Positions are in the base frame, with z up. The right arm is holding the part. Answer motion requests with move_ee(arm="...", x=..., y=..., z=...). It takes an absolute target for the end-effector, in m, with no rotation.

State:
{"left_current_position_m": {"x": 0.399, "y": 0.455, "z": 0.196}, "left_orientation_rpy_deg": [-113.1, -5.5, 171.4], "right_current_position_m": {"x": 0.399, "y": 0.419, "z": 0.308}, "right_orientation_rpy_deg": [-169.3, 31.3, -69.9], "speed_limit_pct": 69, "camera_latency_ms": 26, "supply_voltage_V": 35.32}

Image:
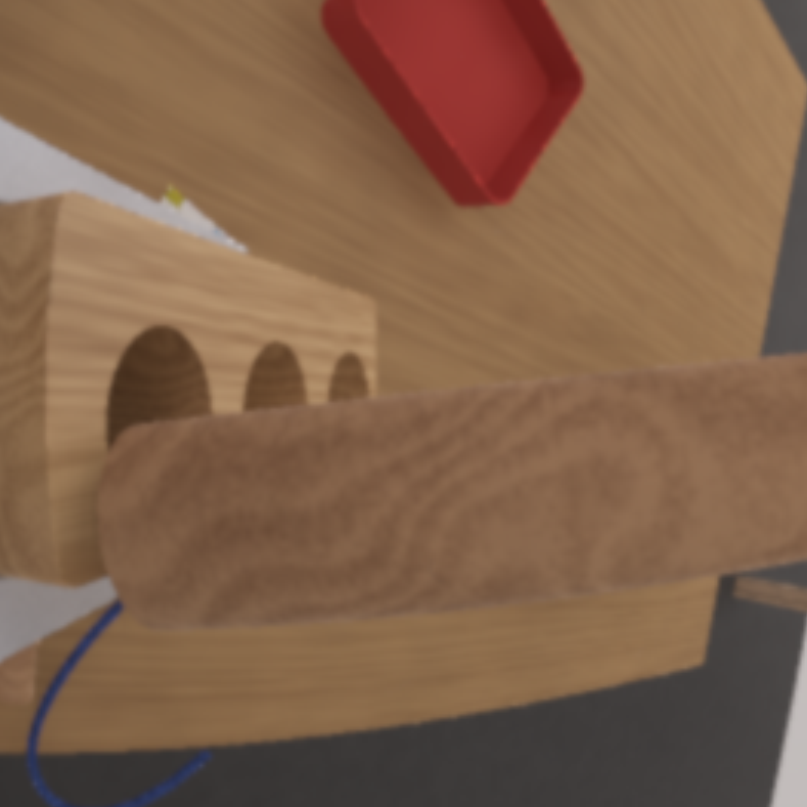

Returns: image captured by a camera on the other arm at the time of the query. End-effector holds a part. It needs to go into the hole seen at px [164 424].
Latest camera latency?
26 ms
